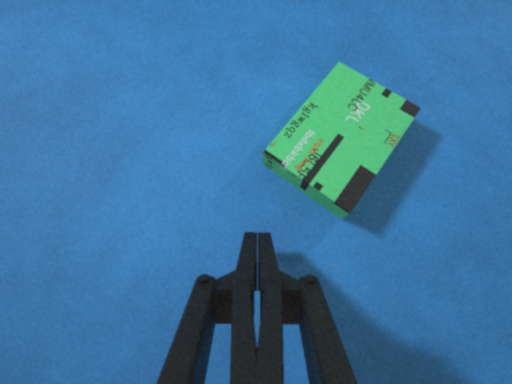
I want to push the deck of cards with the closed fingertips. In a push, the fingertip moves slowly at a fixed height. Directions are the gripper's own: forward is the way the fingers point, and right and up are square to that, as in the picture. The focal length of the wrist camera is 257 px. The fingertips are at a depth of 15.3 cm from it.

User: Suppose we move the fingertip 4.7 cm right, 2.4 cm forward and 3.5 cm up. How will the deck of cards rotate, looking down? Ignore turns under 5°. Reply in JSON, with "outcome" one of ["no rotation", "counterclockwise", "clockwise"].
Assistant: {"outcome": "counterclockwise"}
